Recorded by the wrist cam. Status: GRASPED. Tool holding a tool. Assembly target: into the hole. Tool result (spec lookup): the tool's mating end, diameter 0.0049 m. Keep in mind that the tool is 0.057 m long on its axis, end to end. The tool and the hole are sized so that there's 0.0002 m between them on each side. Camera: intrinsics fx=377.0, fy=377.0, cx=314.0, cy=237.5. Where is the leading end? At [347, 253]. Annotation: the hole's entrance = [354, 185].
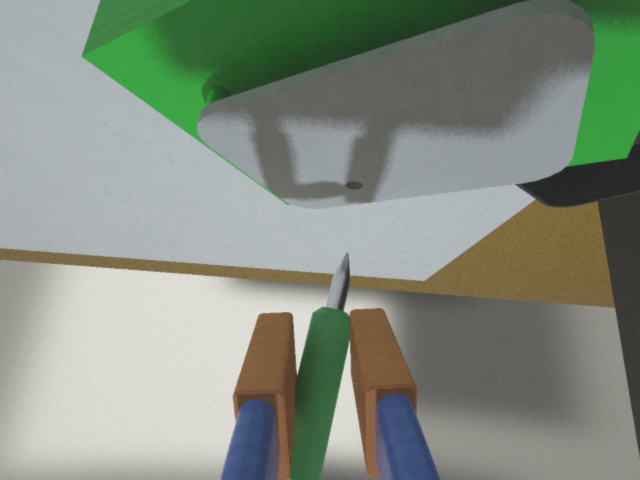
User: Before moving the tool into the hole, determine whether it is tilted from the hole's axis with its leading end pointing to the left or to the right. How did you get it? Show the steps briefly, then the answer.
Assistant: Leading end at [347, 253]
50 mm back along its center line: [302, 450]
If it were straight, that would be at [336, 457]
The difference has a component of 34.1 px to the left
At about 4.22 px/mm, that's 34.1 / 4.22 = 8.1 mm
Its tail end leans asin(8.1 / 50) = 9° that way, so its leading end points to the right
Final answer: Right
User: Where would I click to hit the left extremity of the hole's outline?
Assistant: [345, 185]
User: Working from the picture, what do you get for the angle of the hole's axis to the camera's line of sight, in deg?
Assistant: 64°
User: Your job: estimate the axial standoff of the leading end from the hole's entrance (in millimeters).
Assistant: 20.7 mm
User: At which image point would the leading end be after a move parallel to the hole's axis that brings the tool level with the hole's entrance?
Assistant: [351, 185]
